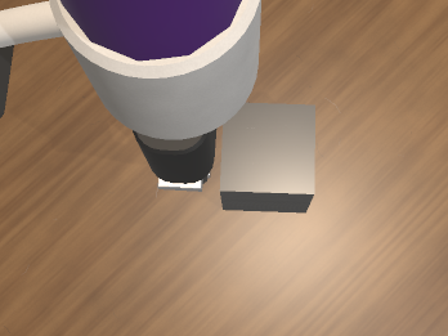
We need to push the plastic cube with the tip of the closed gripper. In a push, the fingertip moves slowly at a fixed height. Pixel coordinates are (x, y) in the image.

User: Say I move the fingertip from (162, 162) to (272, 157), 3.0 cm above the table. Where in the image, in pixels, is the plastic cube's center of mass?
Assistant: (266, 160)

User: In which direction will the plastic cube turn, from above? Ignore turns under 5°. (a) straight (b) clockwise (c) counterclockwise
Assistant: a
